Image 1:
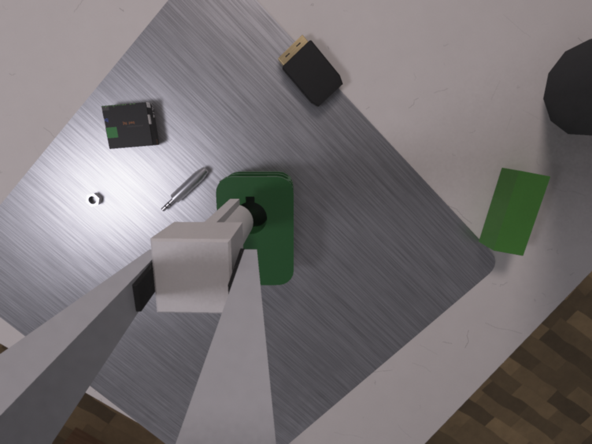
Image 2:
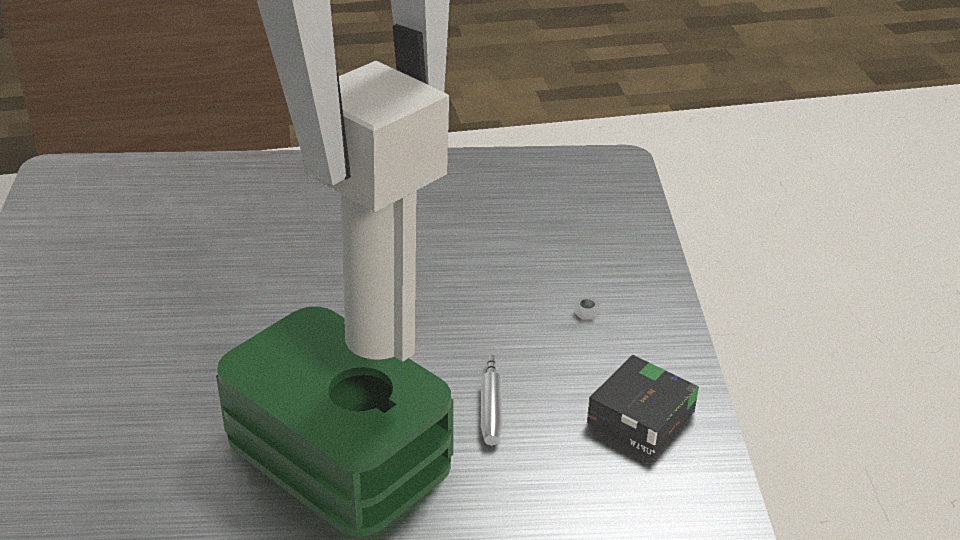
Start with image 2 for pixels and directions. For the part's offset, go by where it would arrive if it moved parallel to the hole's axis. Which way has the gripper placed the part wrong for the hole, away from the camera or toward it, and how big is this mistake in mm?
Away from the camera, 3.4 mm.
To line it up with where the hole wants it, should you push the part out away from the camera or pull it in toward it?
Pull in
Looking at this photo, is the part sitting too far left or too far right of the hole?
It's sitting too far right.
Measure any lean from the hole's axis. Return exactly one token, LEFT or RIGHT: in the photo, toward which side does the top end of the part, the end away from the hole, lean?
RIGHT
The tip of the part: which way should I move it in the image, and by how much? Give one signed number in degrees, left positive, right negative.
-2°
